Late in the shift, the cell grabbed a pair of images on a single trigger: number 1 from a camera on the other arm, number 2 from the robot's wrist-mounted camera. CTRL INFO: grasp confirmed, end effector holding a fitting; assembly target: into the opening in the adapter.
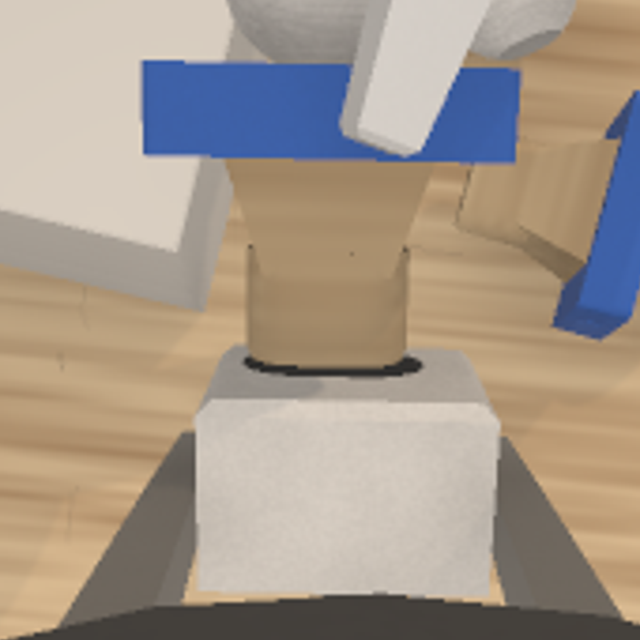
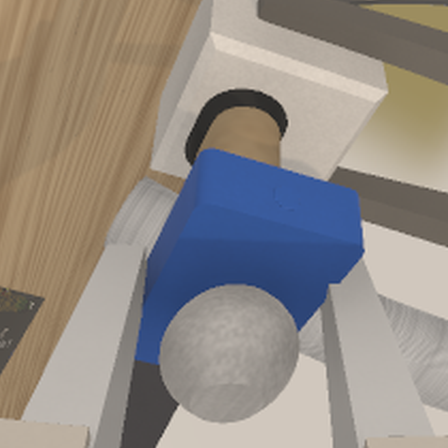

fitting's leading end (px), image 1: (326, 356)
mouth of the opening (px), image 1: (333, 362)
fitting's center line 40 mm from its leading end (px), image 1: (332, 40)
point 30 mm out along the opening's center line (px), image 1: (337, 133)
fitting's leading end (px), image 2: (236, 145)
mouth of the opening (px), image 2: (235, 137)
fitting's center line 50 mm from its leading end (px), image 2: (227, 381)
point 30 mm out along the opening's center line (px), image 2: (229, 264)
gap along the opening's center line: 1.0 mm
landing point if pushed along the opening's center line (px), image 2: (236, 142)
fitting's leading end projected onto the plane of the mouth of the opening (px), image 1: (326, 363)

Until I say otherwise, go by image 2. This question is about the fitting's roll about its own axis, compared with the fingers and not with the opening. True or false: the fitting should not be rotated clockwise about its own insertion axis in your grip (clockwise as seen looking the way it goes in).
True

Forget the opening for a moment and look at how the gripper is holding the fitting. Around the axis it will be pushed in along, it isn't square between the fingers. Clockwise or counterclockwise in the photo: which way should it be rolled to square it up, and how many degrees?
counterclockwise, 19 degrees

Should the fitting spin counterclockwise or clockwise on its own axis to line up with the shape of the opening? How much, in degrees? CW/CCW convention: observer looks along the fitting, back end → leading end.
0 deg

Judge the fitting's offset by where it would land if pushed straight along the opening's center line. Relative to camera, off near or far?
Far

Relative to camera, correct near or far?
Near

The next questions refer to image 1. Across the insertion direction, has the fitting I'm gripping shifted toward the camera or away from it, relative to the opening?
It has shifted toward the camera.

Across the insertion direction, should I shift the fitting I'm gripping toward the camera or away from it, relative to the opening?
I should shift it away from the camera.
